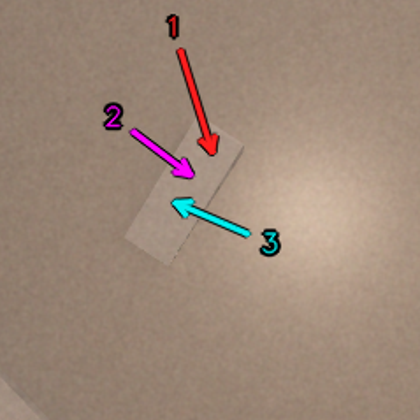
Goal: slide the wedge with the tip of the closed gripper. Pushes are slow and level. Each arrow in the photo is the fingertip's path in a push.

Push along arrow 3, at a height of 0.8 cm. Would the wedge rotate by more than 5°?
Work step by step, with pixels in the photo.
The push goes from (247, 233) to (175, 202).
In the photo, it goes mostly left.
The center of mass is at (193, 176).
The push's line passes below the center of mass.
Pushing left, below the center of mass, turns it clockwise.
Answer: Yes.
